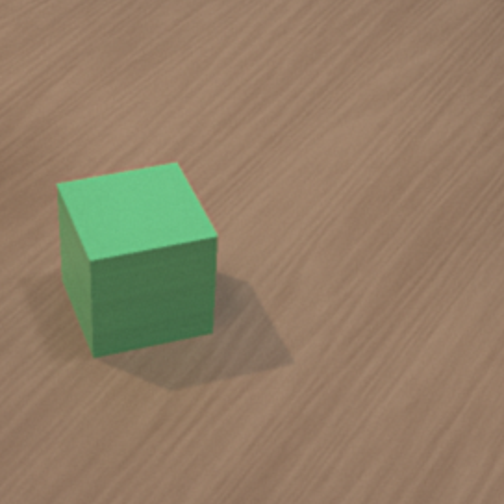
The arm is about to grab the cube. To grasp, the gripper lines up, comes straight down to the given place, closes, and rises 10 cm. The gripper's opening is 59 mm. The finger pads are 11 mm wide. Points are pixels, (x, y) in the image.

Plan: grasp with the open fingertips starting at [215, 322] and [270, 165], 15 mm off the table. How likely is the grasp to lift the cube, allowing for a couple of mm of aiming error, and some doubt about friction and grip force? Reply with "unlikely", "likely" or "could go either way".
unlikely
